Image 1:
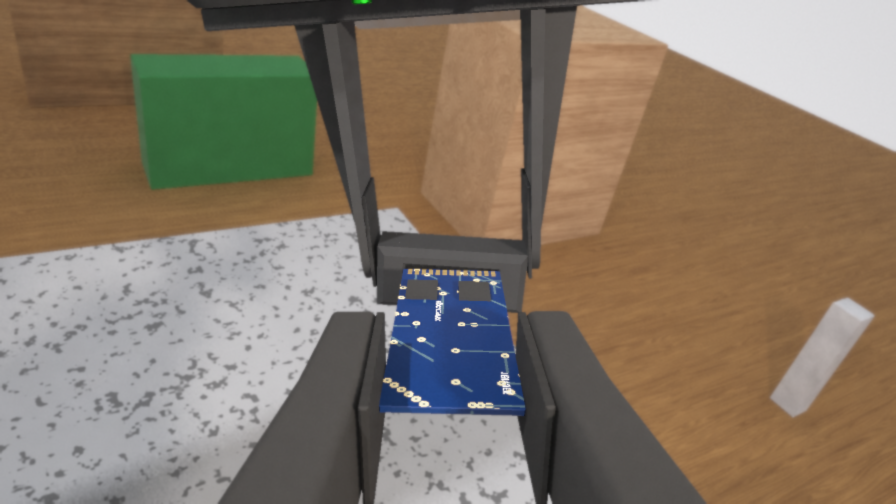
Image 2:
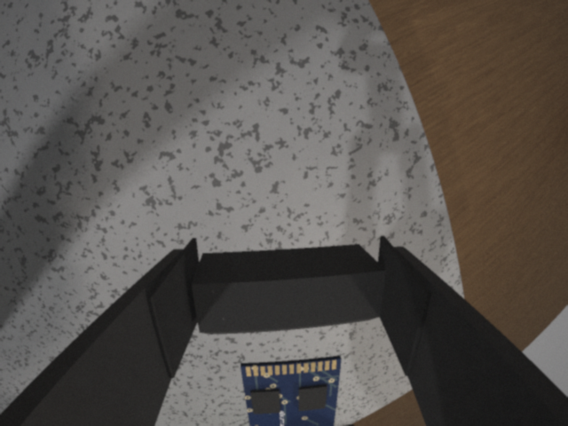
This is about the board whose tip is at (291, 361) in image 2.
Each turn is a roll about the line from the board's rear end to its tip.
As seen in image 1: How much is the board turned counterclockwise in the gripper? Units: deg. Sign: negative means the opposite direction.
-1
